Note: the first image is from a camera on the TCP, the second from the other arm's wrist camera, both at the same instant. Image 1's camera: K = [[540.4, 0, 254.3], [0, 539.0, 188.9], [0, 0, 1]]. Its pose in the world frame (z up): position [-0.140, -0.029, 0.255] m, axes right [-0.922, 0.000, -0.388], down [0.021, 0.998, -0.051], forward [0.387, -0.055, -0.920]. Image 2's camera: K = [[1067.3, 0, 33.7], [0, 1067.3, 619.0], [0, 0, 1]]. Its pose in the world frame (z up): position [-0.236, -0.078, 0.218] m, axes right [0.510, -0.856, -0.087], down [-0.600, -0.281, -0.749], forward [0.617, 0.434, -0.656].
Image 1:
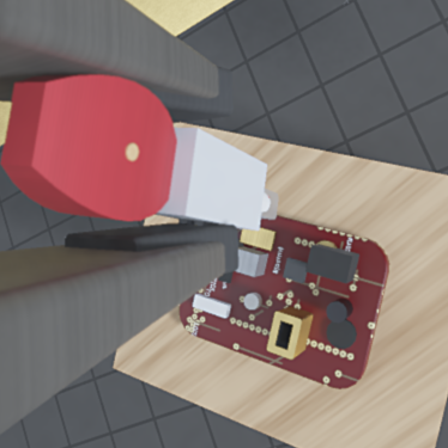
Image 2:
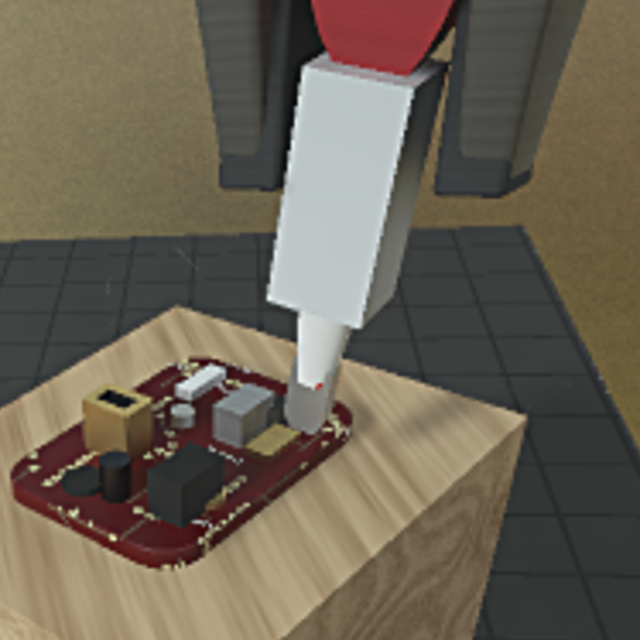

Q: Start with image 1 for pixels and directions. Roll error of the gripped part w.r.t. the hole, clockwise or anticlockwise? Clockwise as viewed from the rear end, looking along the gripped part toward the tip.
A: Anticlockwise
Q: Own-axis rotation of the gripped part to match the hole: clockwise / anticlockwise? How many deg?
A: Clockwise, 8 degrees
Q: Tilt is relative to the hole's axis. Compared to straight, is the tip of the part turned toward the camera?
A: No
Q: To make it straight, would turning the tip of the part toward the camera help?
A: Yes
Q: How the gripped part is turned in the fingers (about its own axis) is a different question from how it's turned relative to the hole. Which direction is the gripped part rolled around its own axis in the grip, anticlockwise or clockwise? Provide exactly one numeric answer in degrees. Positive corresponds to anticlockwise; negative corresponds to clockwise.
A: -6
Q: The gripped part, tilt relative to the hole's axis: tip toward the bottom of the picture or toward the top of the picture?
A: Down
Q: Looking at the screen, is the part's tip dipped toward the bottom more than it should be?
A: Yes
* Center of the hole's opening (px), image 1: [284, 335]
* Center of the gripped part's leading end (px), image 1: [273, 207]
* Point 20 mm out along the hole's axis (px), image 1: [253, 353]
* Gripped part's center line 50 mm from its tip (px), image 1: [172, 173]
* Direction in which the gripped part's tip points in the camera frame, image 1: [0.38, 0.15, 0.91]
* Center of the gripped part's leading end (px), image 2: [304, 428]
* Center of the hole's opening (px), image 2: [116, 399]
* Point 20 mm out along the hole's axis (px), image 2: [112, 288]
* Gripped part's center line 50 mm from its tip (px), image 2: [370, 97]
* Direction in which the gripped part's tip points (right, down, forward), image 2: [0.01, 0.71, 0.70]
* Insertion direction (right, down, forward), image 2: [0.09, 0.75, 0.66]
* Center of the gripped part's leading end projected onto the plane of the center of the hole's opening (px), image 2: [304, 430]
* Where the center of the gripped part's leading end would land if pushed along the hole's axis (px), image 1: [274, 207]
